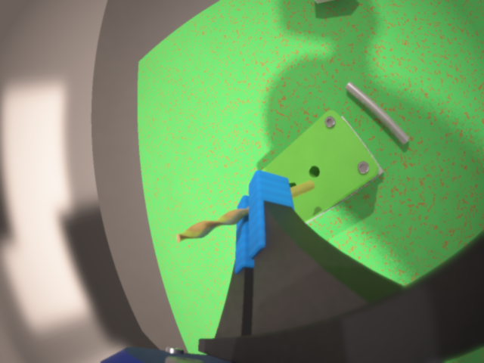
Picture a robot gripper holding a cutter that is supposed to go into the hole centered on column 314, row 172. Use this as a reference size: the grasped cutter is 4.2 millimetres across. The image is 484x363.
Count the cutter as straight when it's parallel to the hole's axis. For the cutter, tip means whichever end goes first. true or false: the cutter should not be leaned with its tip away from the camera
false
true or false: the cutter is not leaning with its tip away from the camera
true
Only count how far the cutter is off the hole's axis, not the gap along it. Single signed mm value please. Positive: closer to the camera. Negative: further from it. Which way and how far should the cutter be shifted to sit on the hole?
-5
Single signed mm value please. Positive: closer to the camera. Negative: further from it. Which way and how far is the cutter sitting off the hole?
5
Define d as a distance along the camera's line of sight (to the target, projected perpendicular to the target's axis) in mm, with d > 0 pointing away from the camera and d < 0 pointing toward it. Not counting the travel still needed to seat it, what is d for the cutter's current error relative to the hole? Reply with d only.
-5
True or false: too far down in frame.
True
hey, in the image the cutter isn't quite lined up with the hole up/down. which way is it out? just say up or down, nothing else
down
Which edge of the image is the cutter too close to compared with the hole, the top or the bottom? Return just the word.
bottom
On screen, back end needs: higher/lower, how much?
Higher, 11°
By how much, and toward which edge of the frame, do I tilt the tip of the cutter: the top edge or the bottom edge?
11° toward the bottom edge
